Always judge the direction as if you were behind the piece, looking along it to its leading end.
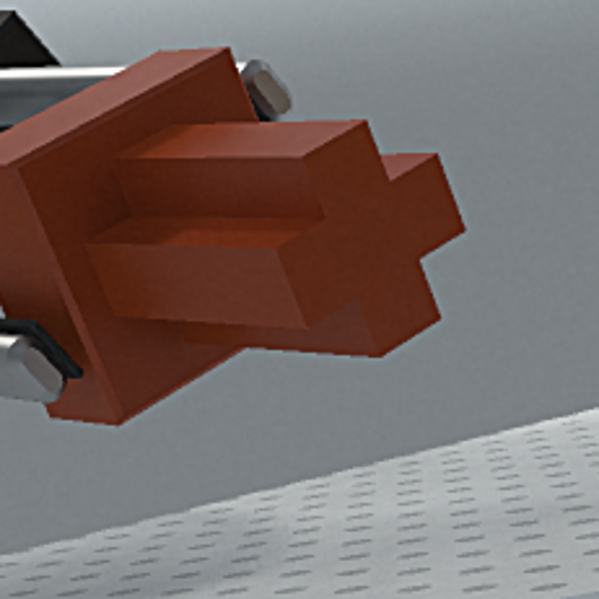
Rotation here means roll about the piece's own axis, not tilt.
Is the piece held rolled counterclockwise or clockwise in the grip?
counterclockwise
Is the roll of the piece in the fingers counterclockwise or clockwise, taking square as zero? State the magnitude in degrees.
20° counterclockwise
